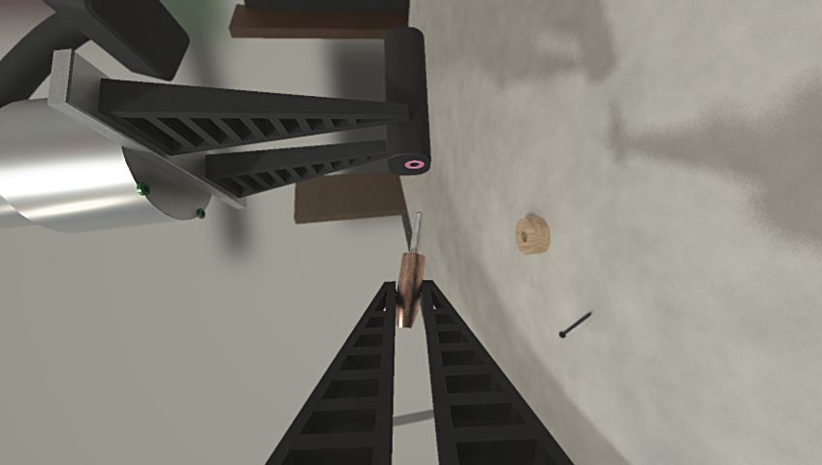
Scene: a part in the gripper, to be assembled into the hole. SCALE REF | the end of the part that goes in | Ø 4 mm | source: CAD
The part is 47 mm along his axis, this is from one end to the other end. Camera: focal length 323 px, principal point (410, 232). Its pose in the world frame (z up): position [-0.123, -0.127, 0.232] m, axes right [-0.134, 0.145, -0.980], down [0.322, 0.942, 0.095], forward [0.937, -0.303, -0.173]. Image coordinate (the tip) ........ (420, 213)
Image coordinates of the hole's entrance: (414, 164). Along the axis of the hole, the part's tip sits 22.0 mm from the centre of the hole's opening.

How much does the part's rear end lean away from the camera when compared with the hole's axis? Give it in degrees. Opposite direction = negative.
-0.8
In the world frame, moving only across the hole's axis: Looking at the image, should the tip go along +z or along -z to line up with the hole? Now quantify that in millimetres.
+z, 1.4 mm
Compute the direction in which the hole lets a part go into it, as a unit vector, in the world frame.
[-0.11, -0.99, -0.09]
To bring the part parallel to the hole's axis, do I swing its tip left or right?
Left
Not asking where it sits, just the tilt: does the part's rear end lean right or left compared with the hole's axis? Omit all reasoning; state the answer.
Left
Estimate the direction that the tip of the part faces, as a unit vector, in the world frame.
[-0.12, -0.96, -0.27]
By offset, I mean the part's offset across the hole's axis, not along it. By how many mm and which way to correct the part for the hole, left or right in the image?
1.4 mm left
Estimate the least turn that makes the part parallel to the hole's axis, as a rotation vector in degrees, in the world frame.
[-10, 1, 1]
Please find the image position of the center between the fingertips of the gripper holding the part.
(408, 285)
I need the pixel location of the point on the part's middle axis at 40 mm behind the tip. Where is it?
(406, 309)
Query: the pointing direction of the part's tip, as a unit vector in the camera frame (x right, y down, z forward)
[0.14, -0.97, 0.22]
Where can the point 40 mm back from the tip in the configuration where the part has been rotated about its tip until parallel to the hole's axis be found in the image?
(424, 310)
